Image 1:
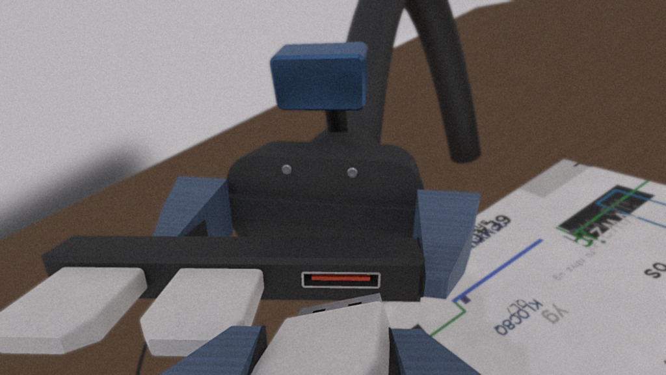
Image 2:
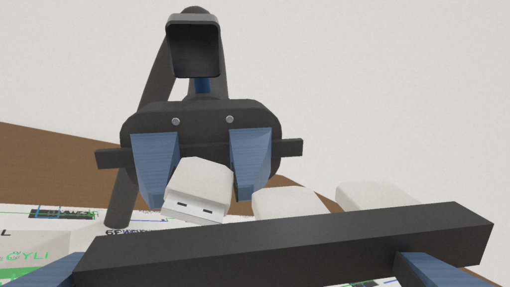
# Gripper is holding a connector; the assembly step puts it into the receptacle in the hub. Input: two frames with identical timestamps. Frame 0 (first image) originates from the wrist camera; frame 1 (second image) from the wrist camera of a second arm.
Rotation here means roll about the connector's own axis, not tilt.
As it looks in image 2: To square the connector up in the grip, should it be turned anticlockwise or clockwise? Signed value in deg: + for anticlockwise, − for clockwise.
18
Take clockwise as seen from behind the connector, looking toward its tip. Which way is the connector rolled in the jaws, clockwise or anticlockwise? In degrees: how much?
Anticlockwise, 18°
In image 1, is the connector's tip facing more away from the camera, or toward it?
Away
